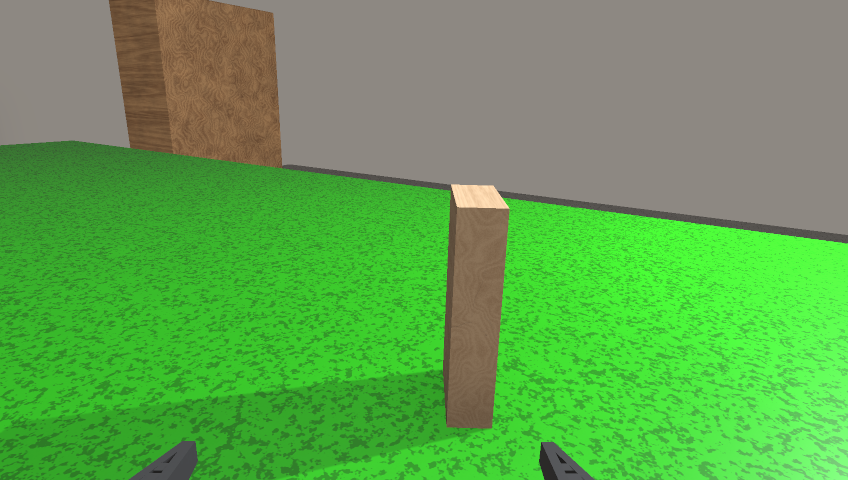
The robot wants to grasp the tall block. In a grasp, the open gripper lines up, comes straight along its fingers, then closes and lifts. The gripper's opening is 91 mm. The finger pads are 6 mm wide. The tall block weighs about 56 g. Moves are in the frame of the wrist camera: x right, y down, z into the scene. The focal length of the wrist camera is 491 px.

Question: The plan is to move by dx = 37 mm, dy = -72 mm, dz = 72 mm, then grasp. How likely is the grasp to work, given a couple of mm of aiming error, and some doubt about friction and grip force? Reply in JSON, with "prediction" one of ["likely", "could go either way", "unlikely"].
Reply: {"prediction": "likely"}
